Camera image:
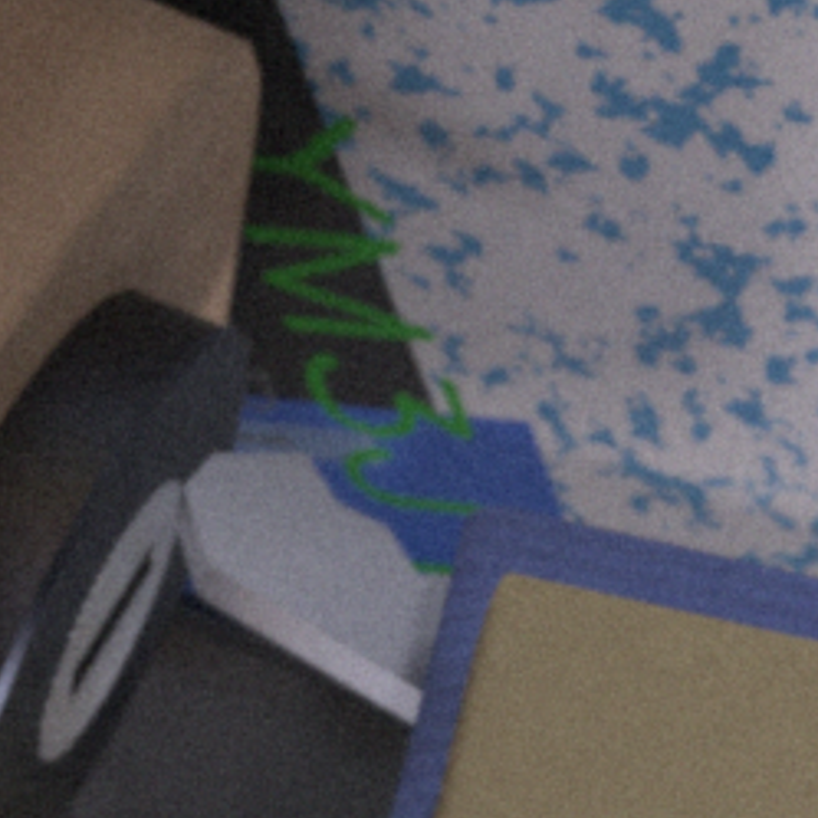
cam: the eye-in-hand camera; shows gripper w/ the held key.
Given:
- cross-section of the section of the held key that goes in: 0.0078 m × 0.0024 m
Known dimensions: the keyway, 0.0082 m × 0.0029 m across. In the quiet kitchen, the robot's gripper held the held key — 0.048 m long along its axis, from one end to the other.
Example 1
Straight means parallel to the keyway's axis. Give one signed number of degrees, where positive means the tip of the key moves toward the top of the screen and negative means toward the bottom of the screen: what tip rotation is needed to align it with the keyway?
-10
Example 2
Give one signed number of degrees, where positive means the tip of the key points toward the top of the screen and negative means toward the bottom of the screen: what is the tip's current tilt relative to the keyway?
10
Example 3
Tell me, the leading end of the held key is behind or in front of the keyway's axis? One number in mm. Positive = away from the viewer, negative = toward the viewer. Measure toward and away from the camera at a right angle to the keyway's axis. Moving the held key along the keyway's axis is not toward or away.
-6.7
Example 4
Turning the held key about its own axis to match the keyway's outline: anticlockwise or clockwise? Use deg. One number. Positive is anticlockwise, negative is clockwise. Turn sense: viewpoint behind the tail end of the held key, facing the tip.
+3
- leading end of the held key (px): (194, 485)
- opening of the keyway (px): (112, 619)
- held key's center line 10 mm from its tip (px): (393, 606)
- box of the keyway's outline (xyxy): [68, 535, 155, 705]
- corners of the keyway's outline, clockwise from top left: (155, 535), (150, 569), (68, 705), (71, 672)
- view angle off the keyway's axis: 79°
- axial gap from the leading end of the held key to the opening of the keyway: 2.0 mm
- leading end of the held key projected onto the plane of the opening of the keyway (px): (149, 467)
